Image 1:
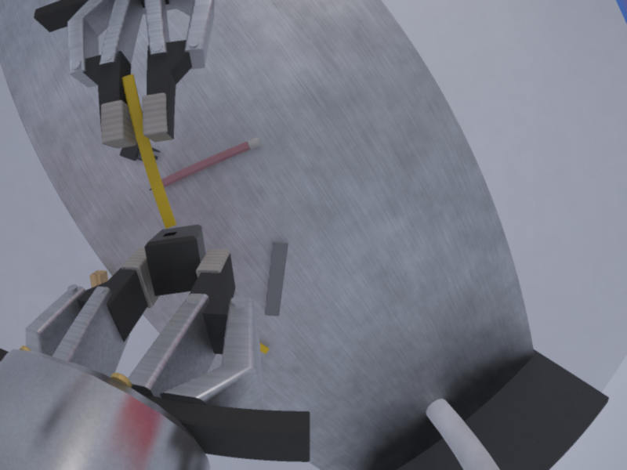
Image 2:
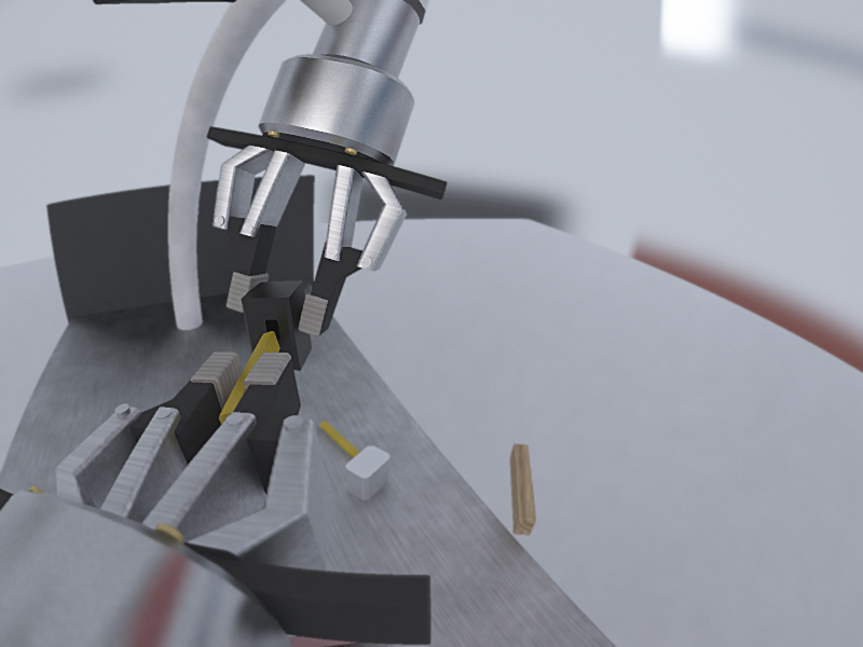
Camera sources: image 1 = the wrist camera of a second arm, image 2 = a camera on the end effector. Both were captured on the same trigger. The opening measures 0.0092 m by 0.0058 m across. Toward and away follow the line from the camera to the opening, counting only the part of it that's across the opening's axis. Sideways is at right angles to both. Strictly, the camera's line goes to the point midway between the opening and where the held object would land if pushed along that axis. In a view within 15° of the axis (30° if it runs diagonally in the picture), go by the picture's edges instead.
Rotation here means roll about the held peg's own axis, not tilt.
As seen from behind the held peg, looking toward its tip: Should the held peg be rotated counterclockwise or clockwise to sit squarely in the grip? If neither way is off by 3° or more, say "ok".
Clockwise

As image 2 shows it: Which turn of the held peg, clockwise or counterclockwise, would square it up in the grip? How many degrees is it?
12° clockwise
